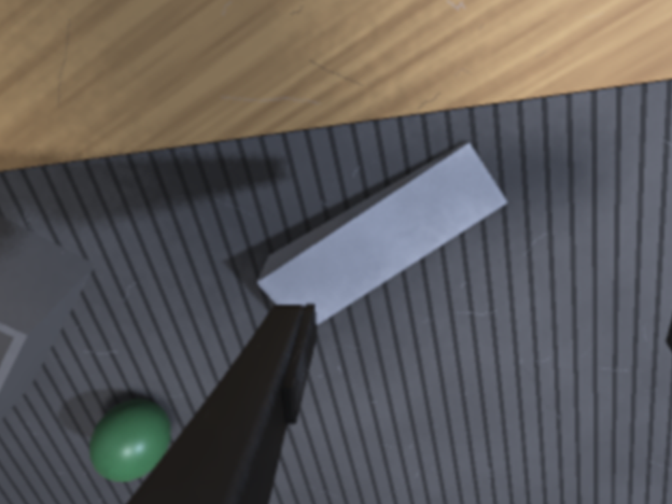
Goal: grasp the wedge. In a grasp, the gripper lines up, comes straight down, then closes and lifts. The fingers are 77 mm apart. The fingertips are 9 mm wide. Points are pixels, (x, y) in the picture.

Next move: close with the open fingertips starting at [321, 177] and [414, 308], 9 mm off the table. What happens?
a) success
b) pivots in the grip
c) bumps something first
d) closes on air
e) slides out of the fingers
a
